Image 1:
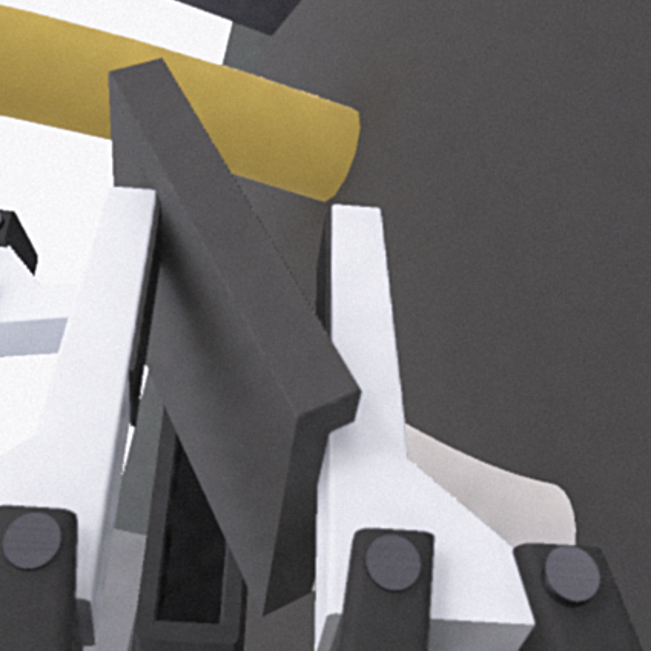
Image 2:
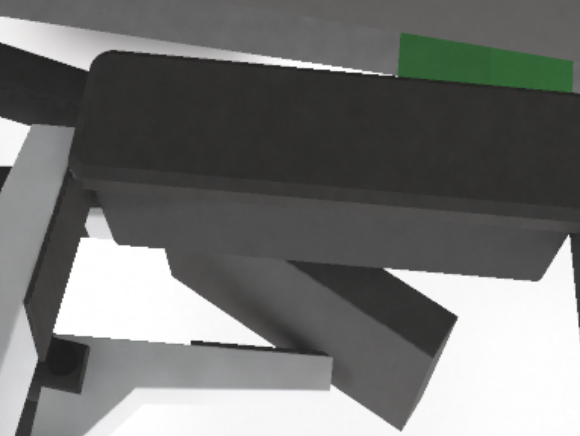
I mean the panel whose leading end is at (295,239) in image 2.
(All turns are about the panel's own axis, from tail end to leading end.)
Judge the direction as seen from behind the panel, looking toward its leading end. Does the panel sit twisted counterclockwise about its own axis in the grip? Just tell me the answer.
Yes
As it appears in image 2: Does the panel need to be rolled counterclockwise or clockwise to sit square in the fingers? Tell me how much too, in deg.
29° counterclockwise
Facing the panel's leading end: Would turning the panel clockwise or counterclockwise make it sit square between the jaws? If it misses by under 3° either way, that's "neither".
Counterclockwise
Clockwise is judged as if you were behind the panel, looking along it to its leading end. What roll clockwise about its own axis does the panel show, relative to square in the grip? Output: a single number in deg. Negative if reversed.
-29
